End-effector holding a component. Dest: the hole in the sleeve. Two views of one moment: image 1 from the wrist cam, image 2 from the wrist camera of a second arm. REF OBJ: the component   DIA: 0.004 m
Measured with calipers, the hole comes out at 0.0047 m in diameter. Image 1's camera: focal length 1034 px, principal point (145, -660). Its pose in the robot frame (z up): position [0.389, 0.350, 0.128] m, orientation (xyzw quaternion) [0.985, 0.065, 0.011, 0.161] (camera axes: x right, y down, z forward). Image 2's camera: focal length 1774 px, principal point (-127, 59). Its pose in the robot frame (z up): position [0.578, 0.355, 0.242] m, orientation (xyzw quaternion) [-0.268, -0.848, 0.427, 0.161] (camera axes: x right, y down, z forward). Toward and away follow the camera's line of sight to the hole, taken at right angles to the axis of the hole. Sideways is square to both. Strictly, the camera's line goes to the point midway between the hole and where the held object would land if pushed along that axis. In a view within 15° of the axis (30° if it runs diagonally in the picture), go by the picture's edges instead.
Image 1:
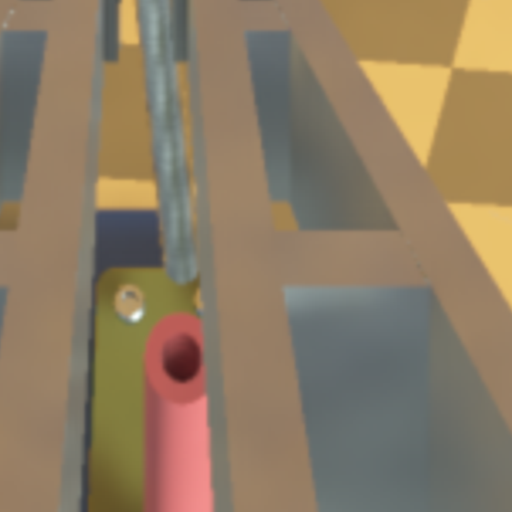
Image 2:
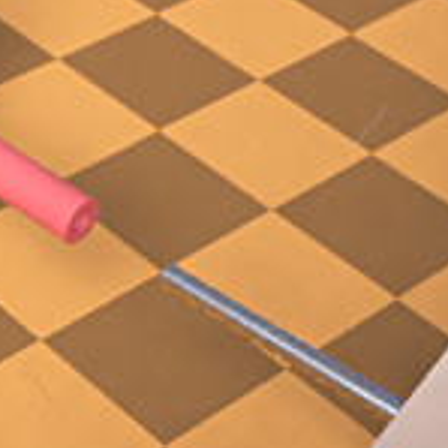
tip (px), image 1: (182, 261)
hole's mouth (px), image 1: (181, 357)
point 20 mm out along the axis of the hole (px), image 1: (183, 240)
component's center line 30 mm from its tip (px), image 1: (160, 52)
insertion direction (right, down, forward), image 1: [0.00, 0.95, 0.32]
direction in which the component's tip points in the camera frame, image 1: [0.09, 0.96, 0.28]
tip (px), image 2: (166, 274)
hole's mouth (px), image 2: (82, 222)
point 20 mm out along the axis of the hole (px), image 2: (178, 285)
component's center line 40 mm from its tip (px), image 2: (391, 410)
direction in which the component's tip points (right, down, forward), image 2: [-0.75, -0.44, 0.49]
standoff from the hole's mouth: 17.4 mm
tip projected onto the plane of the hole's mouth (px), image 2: (83, 219)
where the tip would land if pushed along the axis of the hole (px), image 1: (180, 362)

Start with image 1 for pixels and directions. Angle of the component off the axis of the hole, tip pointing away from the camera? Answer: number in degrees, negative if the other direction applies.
-2

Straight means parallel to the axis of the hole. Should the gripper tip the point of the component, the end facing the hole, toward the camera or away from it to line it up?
Away from it

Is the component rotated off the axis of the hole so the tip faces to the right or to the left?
right

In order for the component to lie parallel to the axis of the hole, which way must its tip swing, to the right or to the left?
left

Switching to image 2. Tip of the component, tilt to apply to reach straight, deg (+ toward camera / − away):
-5°

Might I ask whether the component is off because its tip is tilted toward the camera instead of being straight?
Yes
